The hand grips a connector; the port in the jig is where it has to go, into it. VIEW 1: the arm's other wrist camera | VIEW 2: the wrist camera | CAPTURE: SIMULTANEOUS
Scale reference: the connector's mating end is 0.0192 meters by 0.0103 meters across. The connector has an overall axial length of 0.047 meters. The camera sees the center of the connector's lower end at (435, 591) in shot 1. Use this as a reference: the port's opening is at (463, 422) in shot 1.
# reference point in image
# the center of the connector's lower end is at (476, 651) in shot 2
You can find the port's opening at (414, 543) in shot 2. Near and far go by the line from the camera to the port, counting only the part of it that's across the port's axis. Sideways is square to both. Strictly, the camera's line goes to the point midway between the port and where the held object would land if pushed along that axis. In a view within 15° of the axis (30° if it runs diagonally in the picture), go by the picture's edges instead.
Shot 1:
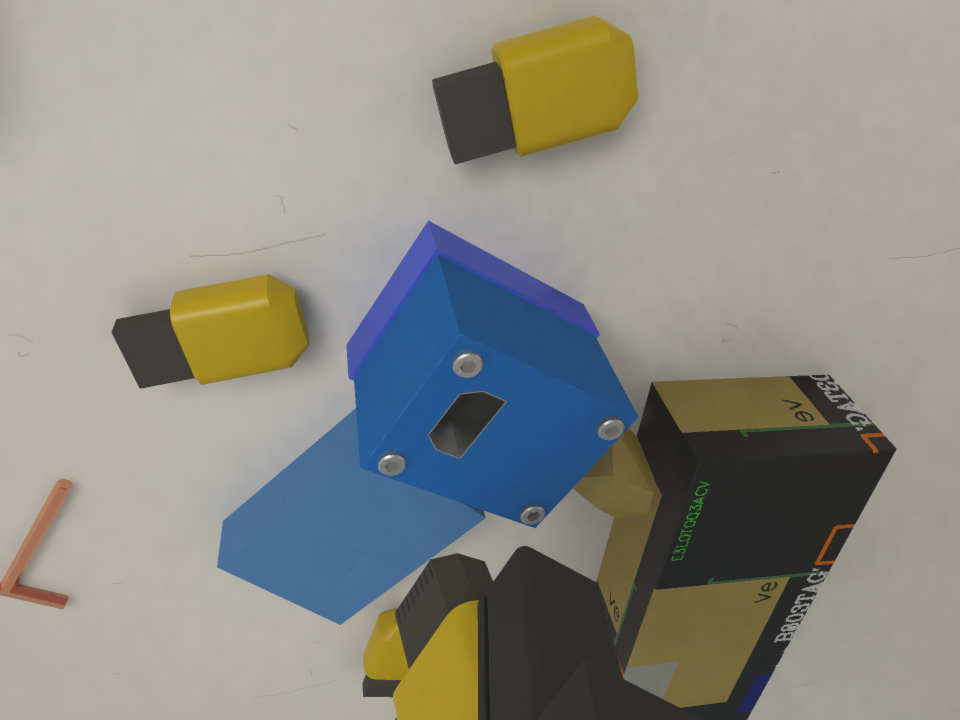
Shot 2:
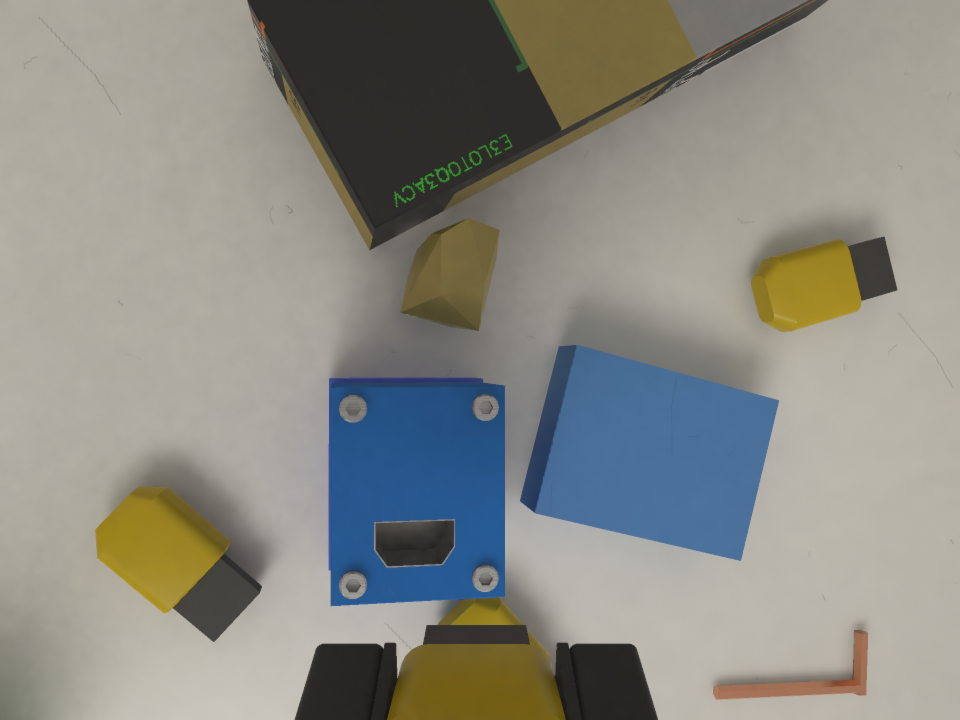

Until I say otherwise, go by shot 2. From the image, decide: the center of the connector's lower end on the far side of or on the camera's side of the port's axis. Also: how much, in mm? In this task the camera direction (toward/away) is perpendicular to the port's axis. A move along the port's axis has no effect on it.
Far side, 12.4 mm

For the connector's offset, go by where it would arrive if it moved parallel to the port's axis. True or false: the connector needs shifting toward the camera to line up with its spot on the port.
True

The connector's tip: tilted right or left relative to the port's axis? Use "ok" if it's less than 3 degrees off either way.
Right

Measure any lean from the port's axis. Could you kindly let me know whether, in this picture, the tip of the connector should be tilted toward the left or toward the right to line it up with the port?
The tip should be tilted toward the left.

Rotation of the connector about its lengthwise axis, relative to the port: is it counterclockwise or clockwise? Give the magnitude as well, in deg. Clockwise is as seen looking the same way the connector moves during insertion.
0 degrees

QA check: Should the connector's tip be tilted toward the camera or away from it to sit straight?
The tip should be tilted 5° toward the camera.

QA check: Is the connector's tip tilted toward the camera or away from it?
The tip is tilted 5° away from the camera.
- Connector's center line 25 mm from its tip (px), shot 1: (471, 703)
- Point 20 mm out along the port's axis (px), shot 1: (478, 482)
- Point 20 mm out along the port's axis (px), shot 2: (423, 564)
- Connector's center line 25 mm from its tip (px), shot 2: (476, 710)
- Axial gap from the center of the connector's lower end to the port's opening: 46.1 mm
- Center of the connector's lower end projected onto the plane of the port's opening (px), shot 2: (444, 582)
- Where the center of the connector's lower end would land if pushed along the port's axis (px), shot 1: (410, 430)
